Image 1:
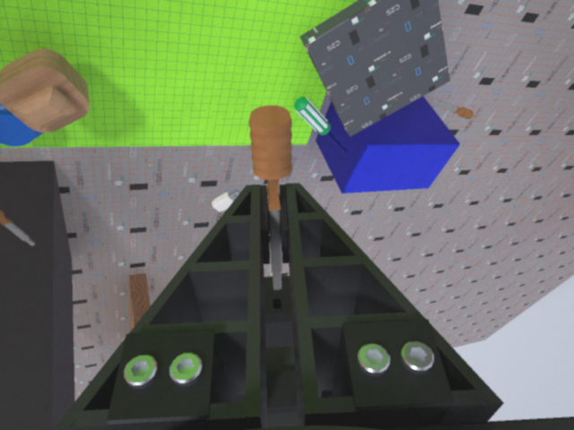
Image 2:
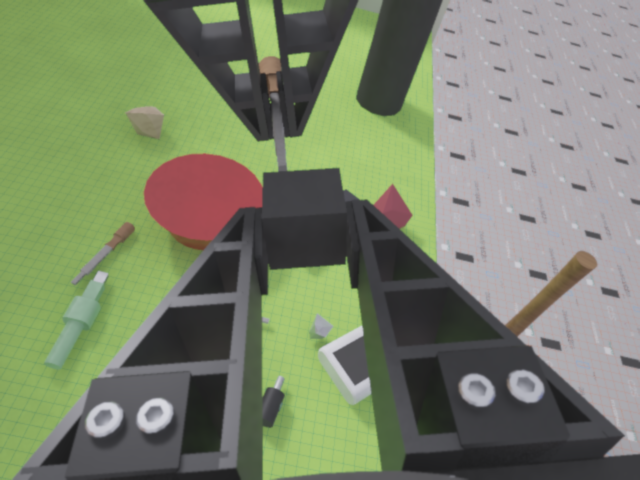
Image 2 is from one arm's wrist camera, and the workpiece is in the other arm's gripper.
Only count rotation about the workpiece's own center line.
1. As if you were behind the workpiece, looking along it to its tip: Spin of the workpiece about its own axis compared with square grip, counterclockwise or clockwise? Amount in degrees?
Counterclockwise, 2.7°
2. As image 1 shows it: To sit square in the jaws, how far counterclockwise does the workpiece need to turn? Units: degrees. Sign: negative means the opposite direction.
-2.7
